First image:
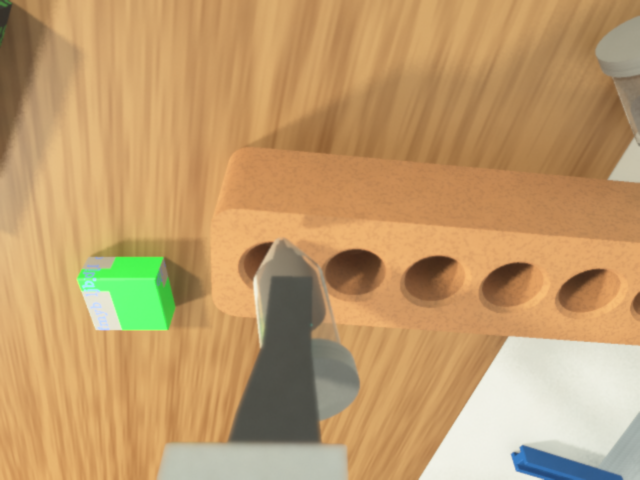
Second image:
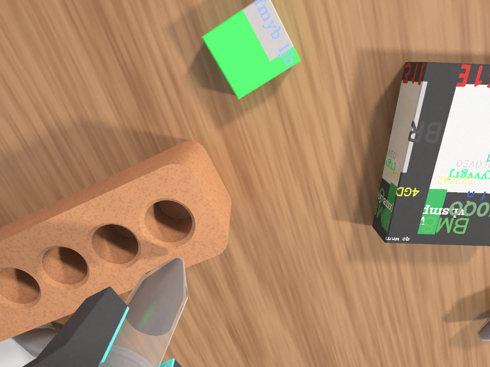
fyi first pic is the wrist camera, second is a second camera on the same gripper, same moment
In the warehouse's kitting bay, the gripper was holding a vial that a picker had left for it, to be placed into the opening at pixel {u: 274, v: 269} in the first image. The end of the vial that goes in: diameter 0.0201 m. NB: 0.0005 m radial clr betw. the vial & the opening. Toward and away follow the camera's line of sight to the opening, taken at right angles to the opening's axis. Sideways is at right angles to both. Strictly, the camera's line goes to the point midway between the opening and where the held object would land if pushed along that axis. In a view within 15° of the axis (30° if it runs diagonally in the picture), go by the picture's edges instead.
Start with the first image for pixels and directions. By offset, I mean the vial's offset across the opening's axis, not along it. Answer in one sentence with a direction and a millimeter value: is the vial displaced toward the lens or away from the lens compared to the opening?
It is displaced 15.9 mm toward the lens.

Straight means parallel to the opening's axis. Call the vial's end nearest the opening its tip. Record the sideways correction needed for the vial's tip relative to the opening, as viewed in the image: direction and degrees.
Right, 10°

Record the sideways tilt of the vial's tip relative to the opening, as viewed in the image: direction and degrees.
Left, 10°

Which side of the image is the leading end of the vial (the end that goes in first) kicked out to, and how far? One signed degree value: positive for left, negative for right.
10°

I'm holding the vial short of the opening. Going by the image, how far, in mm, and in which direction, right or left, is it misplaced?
1.5 mm, right
